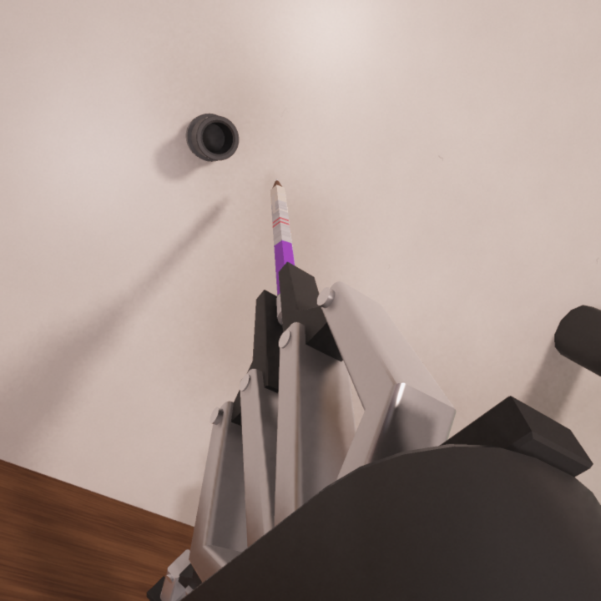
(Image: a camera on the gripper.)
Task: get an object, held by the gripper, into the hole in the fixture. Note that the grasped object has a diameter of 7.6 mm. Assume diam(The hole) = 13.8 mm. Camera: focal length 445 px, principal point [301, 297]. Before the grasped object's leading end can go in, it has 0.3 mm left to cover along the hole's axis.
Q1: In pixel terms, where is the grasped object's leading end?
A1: [276, 179]
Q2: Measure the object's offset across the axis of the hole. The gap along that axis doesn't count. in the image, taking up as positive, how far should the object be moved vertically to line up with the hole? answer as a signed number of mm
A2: +18.7 mm
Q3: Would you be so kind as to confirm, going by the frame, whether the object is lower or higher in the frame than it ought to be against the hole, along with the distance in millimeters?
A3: Lower, 18.7 mm
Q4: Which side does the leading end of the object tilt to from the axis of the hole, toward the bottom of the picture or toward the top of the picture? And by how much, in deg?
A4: up, 17°
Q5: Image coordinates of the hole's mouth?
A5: [218, 138]
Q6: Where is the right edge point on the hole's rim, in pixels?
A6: [233, 138]
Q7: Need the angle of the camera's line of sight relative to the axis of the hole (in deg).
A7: 7°
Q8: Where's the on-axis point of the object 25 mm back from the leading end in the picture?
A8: [278, 201]
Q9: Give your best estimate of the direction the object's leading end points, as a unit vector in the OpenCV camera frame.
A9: [-0.08, -0.60, 0.80]
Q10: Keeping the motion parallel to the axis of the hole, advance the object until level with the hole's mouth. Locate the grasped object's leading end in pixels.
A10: [276, 179]
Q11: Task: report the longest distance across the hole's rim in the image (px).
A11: 33 px
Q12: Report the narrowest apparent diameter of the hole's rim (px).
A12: 30 px
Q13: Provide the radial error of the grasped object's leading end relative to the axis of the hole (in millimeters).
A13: 32.8 mm
